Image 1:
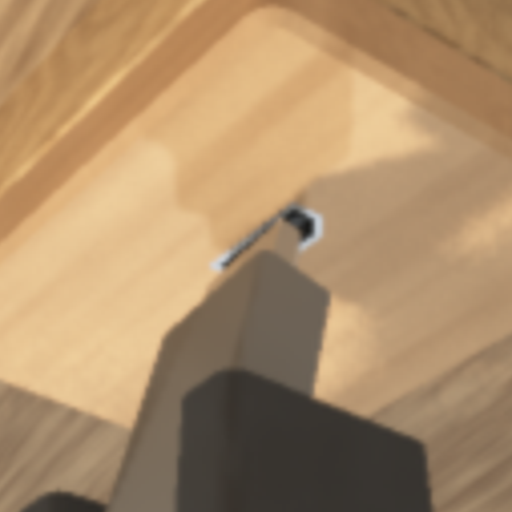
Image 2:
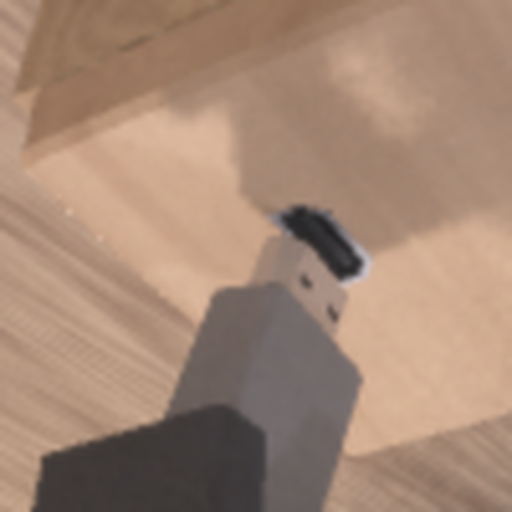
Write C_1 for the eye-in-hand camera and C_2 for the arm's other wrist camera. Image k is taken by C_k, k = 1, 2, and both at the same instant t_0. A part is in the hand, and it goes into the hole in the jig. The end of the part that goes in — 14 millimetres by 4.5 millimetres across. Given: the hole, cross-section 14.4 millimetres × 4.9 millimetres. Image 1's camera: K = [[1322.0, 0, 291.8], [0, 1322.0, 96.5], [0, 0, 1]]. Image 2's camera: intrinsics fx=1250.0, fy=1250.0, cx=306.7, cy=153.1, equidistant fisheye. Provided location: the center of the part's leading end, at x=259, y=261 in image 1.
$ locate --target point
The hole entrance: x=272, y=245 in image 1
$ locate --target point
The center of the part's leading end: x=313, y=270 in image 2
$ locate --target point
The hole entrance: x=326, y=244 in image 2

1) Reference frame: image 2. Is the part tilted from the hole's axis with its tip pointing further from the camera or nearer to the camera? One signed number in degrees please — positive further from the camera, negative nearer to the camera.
-3
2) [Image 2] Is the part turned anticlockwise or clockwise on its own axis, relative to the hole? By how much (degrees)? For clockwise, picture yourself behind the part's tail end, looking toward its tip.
Anticlockwise, 1°
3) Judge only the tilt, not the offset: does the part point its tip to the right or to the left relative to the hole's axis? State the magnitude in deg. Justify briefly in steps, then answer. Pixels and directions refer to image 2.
Tip at x=313, y=270
10 mm back along its center line: x=288, y=340
If it were straight, that would be at x=312, y=341
The difference has a component of 23.9 px to the left
At about 8.93 px/mm, that's 23.9 / 8.93 = 2.7 mm
Its tail end leans asin(2.7 / 10) = 16° that way, so its tip points to the right
So: Right, 16°
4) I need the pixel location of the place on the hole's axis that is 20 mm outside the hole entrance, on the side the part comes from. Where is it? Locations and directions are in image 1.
x=268, y=398
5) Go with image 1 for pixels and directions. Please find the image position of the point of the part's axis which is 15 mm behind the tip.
x=235, y=354
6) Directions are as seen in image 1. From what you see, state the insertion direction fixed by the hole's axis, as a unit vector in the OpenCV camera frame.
[0.01, -0.74, 0.68]
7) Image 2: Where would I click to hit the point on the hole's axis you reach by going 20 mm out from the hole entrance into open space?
x=326, y=389
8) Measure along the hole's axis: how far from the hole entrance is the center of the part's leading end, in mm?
3.1 mm
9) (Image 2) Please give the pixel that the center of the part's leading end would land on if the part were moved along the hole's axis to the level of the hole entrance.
x=313, y=249
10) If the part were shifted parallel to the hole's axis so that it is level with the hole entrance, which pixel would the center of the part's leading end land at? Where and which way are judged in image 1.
x=260, y=239
